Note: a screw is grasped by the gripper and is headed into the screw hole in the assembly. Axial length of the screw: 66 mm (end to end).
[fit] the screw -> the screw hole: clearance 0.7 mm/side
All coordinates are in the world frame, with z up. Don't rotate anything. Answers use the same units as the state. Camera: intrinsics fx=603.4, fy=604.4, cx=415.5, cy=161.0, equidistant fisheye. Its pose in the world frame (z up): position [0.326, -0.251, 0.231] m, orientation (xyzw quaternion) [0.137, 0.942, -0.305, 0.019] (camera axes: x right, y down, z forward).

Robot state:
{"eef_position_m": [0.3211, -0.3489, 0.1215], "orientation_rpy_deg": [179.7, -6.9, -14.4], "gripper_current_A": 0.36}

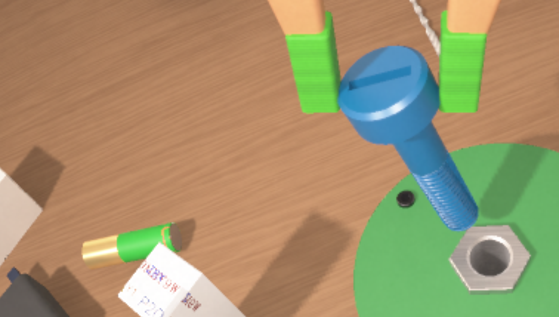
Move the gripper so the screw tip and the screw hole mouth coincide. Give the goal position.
[0.3151, -0.3388, 0.1079]

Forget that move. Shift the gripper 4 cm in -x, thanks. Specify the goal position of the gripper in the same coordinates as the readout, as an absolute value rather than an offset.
[0.2811, -0.3489, 0.1215]
